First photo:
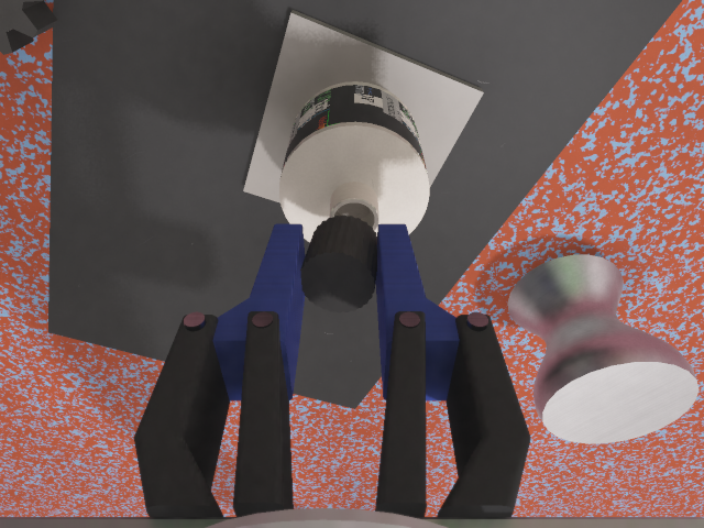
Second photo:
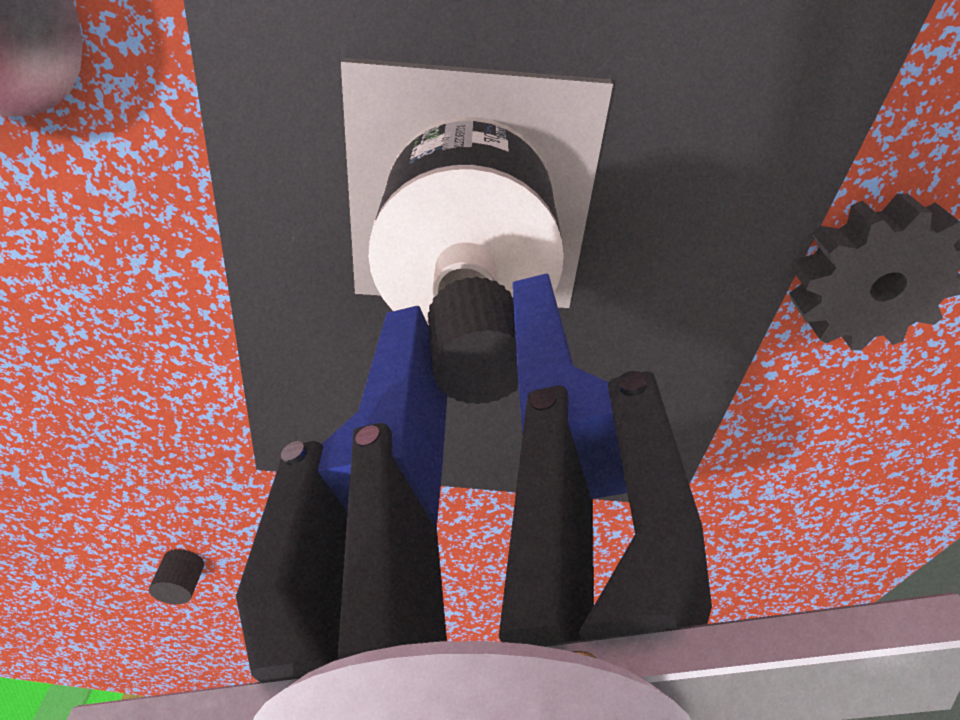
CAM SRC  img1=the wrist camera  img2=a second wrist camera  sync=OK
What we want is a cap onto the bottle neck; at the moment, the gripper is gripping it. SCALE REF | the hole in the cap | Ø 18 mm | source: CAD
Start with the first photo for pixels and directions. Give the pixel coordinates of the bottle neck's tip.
x=354, y=220
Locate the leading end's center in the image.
x=345, y=245
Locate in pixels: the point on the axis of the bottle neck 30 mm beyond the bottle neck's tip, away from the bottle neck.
x=353, y=279
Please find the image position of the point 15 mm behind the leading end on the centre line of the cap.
x=339, y=272
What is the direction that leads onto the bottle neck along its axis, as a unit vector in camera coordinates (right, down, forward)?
[0.01, -0.65, 0.76]
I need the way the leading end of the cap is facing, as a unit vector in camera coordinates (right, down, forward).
[0.12, -0.58, 0.80]
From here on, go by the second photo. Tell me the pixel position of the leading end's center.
x=472, y=314
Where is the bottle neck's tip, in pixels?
x=464, y=291
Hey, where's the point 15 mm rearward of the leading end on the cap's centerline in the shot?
x=479, y=353
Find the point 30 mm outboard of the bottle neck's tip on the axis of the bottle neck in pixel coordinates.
x=460, y=362
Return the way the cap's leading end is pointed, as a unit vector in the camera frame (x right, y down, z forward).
[-0.12, -0.66, 0.74]
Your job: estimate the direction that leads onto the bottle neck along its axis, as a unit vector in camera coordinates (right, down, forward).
[0.01, -0.63, 0.78]
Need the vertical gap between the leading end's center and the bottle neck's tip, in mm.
13
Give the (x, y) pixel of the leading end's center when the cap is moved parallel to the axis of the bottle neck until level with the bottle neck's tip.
x=473, y=286
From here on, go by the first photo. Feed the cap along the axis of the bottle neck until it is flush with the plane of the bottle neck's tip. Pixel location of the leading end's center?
x=346, y=221
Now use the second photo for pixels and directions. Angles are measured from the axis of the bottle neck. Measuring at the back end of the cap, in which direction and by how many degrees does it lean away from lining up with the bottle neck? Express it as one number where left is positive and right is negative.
-8°
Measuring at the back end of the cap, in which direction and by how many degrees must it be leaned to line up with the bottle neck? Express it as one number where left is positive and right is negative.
+8°
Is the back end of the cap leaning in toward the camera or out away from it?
away
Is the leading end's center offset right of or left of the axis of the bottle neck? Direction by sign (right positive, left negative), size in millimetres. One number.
2
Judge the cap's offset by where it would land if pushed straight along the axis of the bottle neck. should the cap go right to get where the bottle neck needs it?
no
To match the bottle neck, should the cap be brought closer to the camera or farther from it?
Farther
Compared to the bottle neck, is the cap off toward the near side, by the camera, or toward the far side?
Toward the near side, 2 mm.
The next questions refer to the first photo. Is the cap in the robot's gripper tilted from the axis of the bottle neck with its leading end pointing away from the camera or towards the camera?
Away
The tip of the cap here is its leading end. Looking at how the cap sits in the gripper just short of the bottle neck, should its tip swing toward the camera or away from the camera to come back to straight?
Its tip should swing 5° toward the camera.
